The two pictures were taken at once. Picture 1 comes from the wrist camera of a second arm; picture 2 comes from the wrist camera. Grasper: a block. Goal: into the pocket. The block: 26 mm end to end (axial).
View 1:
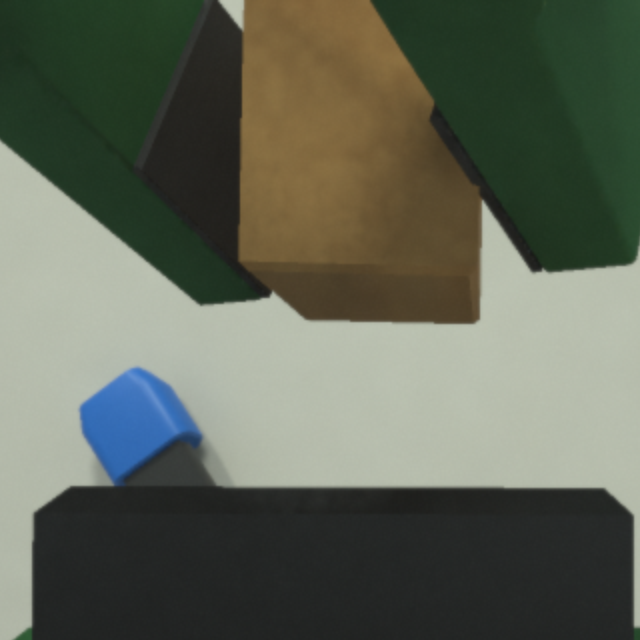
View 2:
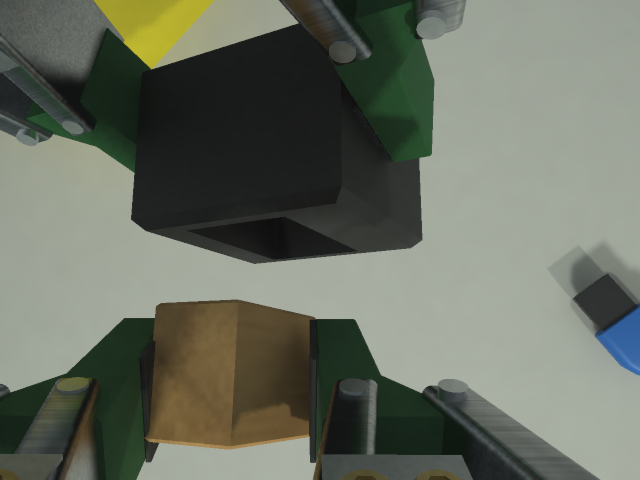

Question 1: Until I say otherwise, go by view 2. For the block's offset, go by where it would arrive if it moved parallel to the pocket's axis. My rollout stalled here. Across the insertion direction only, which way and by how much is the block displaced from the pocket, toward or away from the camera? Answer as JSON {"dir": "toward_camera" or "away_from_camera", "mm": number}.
{"dir": "toward_camera", "mm": 11.7}
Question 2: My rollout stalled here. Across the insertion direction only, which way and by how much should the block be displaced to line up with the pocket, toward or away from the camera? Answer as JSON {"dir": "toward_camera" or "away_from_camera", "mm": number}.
{"dir": "away_from_camera", "mm": 11.7}
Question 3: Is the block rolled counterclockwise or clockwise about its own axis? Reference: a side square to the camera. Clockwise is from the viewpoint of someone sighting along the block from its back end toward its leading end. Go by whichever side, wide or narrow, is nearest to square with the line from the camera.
Counterclockwise
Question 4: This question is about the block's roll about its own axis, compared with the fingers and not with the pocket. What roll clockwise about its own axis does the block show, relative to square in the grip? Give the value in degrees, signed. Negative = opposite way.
-29
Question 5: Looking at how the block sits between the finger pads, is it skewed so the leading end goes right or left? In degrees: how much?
1 deg right
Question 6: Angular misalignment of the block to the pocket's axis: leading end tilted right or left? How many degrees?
1 deg right
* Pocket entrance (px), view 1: (387, 488)
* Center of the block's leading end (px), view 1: (376, 301)
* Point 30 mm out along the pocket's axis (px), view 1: (388, 210)
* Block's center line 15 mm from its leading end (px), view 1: (379, 144)
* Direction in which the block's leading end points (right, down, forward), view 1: [-0.02, 1.00, 0.01]
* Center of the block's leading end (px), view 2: (242, 310)
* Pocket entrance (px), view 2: (278, 241)
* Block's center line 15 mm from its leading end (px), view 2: (239, 382)
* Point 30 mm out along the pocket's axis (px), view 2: (276, 369)
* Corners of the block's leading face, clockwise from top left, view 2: (161, 302), (237, 299), (313, 316), (246, 318)
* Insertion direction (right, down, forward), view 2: [0.00, -0.98, 0.22]
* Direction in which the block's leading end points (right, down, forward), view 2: [0.03, -0.97, 0.23]
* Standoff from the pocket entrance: 17.8 mm
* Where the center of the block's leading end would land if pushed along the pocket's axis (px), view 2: (245, 228)
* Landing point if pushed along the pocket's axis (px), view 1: (375, 487)
